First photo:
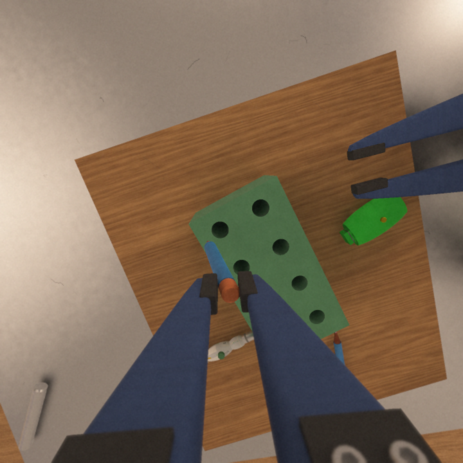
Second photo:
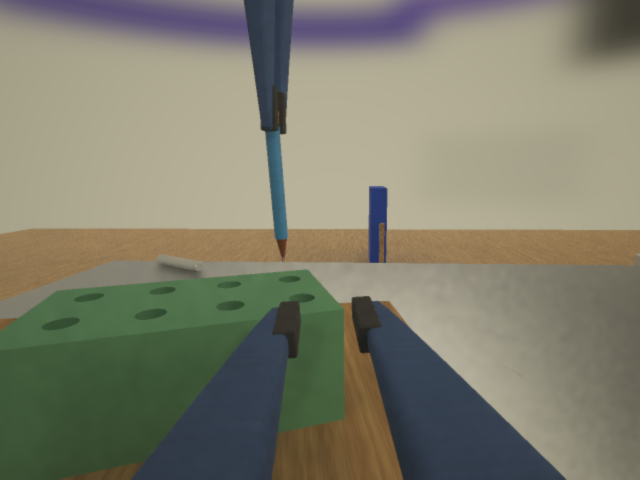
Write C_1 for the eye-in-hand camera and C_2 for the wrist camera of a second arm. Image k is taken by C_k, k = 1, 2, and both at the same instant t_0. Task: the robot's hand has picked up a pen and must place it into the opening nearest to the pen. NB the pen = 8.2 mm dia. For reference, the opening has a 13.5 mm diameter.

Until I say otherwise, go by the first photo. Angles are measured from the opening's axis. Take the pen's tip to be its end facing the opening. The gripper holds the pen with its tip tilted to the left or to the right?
The tip is tilted to the left.
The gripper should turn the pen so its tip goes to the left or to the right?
So the tip goes to the right.
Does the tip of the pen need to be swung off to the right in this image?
Yes.
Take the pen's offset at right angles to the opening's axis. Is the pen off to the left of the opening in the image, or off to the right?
It's off to the left.
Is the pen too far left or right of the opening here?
left
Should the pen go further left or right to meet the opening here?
right
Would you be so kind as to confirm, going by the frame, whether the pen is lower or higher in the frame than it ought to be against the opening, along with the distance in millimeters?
Lower, 7 mm
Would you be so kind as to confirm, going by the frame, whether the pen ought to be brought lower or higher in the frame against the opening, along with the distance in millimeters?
Higher, 7 mm
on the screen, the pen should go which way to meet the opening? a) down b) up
b
